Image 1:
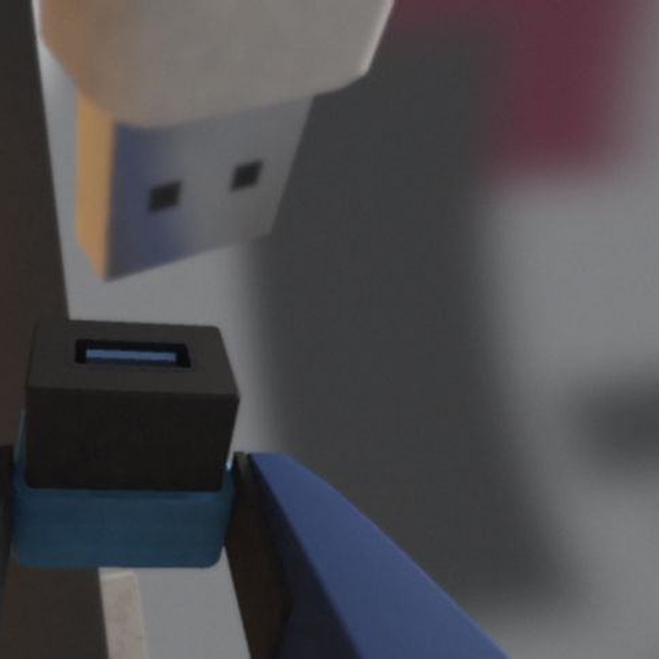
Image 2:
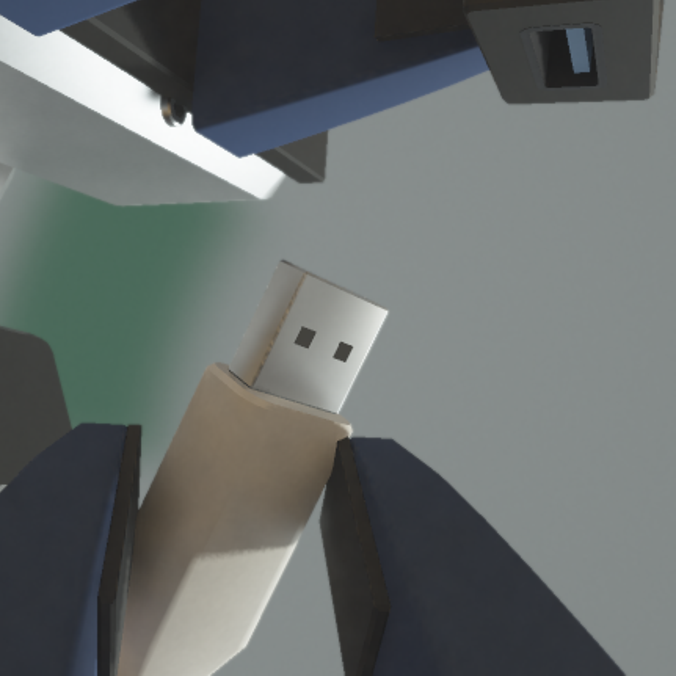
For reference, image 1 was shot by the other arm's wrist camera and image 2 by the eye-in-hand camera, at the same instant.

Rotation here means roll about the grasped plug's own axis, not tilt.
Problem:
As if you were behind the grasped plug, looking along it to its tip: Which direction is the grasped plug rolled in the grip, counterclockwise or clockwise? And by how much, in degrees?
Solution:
30 degrees clockwise
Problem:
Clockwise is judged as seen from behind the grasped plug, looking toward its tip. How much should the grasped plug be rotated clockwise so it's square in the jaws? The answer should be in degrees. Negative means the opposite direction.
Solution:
-30
